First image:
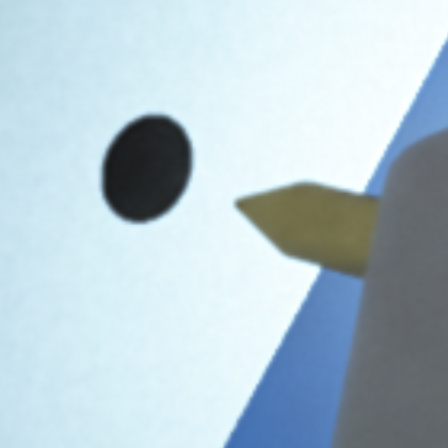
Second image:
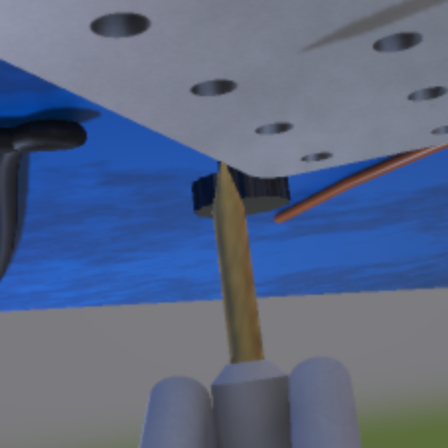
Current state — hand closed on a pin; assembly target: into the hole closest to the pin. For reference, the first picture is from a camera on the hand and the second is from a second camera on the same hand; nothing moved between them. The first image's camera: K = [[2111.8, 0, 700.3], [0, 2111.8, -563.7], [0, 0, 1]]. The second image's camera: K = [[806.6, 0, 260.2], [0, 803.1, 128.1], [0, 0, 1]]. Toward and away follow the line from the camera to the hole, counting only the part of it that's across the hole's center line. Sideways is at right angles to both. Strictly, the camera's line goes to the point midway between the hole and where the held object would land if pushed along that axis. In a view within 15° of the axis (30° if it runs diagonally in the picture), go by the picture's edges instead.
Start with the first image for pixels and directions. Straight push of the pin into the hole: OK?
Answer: Yes. It's lined up and straight, so slide it straight in.
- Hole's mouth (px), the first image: [147, 168]
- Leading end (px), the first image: [237, 202]
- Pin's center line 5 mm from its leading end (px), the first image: [292, 217]
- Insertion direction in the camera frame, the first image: [-0.71, 0.10, 0.70]
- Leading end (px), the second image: [222, 162]
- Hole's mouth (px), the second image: [214, 88]
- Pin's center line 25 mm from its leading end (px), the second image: [249, 375]
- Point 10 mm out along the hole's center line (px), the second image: [223, 164]
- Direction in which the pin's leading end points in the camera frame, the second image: [-0.13, -0.95, 0.27]
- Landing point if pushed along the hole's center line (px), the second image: [213, 86]
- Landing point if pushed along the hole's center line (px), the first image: [139, 176]
